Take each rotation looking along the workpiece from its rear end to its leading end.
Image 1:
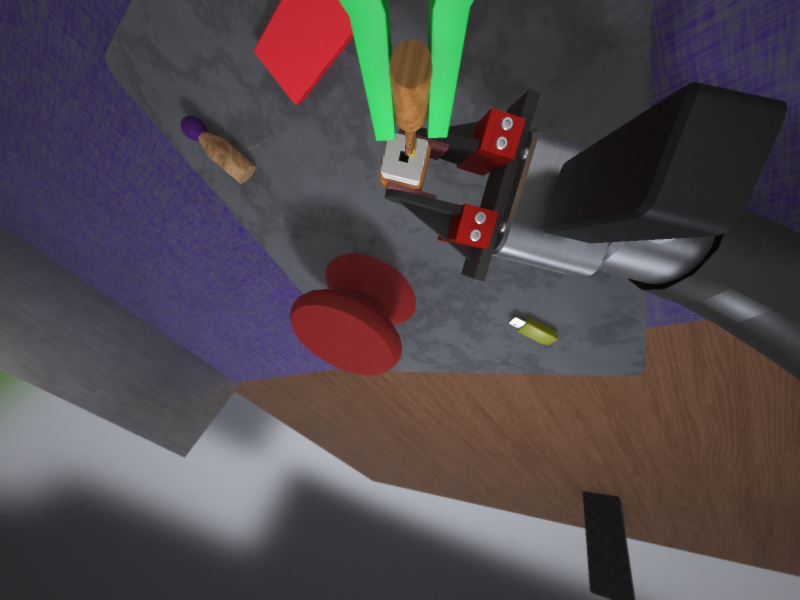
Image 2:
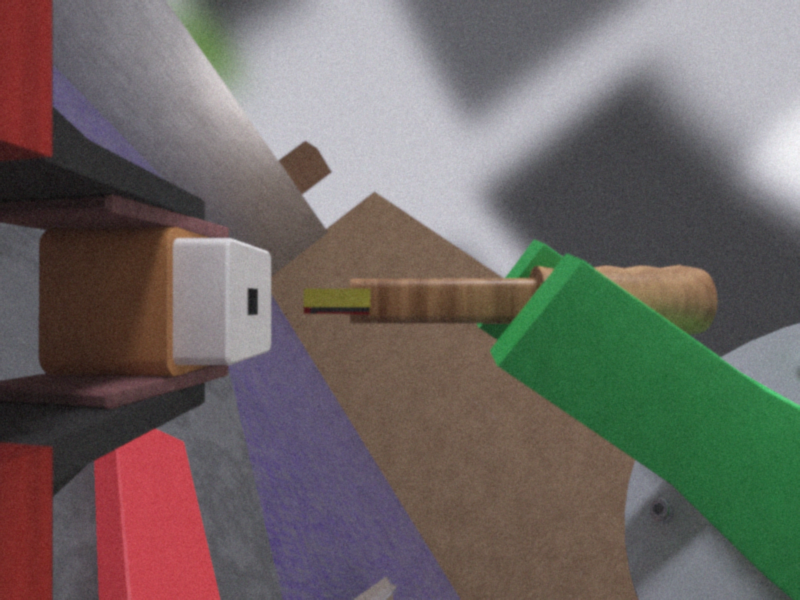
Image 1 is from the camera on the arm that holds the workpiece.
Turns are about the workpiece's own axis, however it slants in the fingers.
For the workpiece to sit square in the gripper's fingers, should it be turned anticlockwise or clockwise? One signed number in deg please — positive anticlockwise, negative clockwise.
15
